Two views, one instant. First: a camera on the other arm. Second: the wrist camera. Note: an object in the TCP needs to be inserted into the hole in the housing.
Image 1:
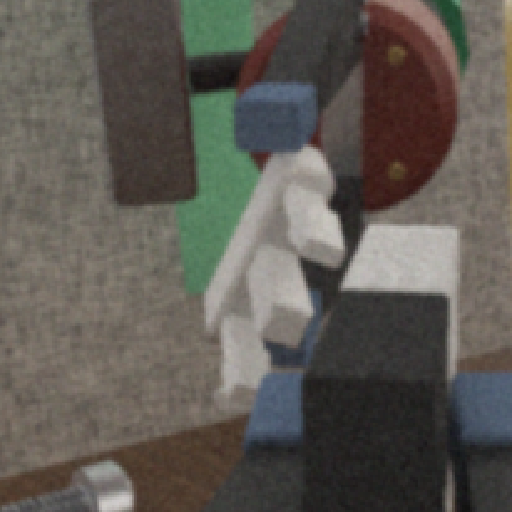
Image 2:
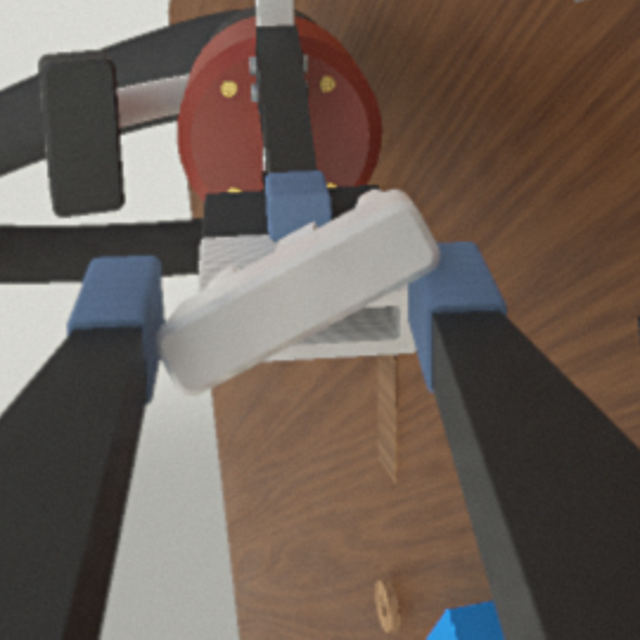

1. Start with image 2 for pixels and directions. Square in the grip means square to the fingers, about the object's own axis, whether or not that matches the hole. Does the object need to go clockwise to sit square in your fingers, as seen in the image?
Yes

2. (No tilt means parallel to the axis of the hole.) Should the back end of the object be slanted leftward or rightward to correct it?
It should be slanted rightward.

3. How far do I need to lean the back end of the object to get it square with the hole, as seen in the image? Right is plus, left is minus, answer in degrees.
3.4°

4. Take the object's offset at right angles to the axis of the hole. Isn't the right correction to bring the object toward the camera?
No

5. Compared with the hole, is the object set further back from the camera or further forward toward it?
Further forward

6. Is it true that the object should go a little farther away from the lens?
Yes

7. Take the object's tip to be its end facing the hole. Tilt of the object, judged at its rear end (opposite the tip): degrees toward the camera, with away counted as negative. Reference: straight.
19.0°

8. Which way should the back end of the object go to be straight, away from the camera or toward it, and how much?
Away from the camera, 19.0 degrees.

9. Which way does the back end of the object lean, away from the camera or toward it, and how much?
Toward the camera, 19.0 degrees.

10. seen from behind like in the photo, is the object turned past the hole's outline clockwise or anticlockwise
anticlockwise
